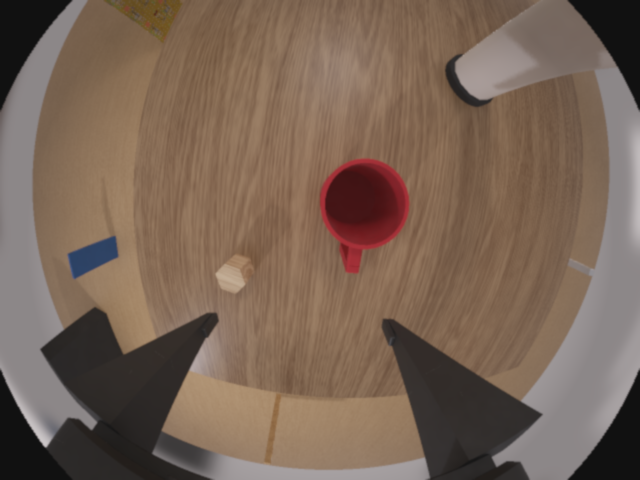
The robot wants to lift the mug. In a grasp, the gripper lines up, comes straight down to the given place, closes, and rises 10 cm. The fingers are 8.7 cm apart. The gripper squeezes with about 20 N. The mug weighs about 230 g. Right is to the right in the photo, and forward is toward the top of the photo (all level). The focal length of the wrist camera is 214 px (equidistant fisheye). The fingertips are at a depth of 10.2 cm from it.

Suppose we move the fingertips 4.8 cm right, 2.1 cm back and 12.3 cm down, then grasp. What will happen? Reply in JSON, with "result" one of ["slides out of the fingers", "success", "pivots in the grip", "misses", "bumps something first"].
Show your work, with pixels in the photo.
Open fingertips: (313, 269) and (392, 269)
Their height above the table: 5.9 cm
Way in: clear.
Between the pads: nothing. They close 0.6 cm to the side of it.
Answer: {"result": "misses"}

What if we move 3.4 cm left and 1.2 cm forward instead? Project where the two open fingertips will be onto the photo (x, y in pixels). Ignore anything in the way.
(165, 291) and (315, 304)

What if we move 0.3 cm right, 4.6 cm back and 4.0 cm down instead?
(254, 336) and (365, 339)
